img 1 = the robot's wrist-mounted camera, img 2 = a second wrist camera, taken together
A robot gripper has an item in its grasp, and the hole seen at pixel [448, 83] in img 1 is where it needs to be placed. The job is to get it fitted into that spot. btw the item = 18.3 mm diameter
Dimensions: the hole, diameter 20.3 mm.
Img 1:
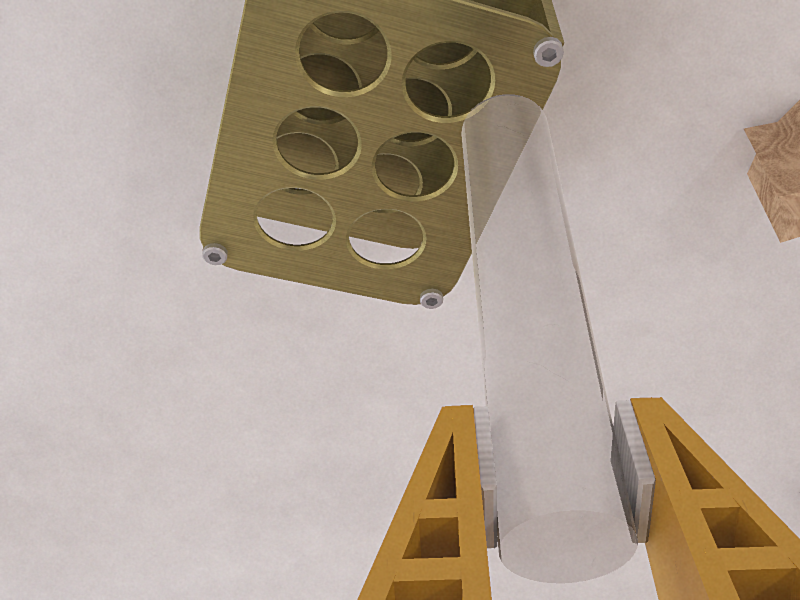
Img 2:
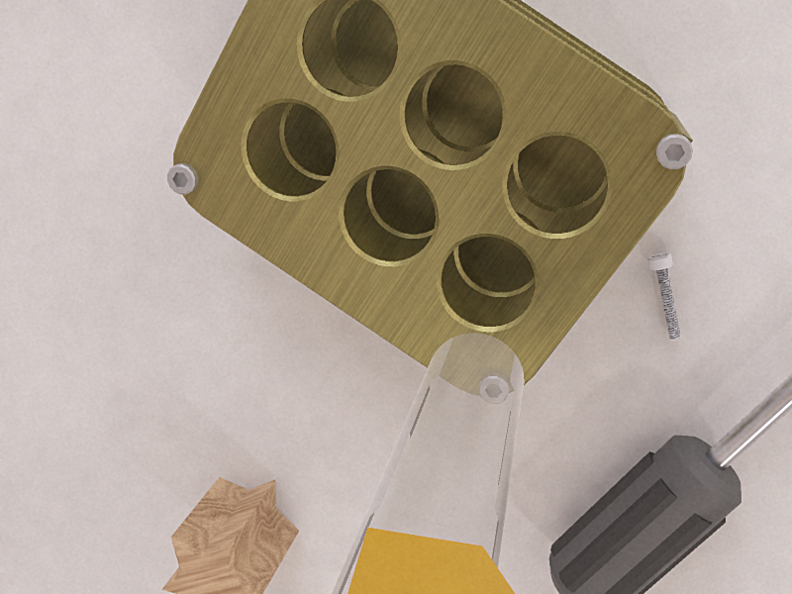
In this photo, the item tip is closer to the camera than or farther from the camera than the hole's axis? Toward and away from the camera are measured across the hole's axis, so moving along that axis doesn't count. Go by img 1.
Closer

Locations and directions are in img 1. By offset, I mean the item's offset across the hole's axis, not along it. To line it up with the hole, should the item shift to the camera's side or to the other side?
the other side

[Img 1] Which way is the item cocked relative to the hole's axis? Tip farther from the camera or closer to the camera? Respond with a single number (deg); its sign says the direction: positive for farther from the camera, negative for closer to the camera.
1

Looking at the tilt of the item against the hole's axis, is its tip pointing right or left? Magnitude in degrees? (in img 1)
Right, 1 deg
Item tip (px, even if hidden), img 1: (504, 129)
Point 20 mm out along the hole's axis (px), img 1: (453, 132)
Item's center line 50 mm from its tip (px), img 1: (528, 291)
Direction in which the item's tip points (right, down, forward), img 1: [0.00, -0.69, 0.72]
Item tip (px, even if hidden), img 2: (476, 376)
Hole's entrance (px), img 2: (487, 283)
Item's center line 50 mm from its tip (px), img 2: (438, 512)
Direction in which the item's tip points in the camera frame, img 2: [0.19, -0.29, 0.94]
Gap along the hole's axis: 0.025 m
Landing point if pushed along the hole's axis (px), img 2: (491, 331)
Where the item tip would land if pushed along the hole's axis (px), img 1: (493, 67)

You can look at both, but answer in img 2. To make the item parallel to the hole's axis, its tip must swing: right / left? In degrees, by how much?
Right, 1 deg
